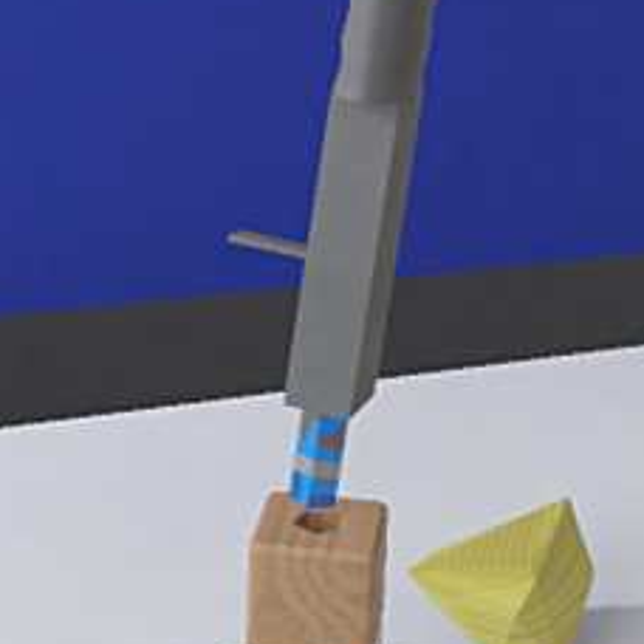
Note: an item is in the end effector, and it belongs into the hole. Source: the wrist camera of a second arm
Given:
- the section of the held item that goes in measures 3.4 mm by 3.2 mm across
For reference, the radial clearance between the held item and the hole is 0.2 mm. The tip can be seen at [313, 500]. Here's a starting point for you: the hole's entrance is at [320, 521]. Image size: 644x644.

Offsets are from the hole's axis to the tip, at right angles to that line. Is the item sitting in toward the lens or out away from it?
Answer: in
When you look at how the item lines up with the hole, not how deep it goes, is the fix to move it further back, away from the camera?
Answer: Yes
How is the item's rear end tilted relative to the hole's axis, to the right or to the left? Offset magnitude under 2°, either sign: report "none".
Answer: Right
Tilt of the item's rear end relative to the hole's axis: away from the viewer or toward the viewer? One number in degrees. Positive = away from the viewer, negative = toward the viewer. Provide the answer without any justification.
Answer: 5
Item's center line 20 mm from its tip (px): [358, 218]
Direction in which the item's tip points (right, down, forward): [-0.15, 0.98, 0.10]
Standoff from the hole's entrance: 3 mm
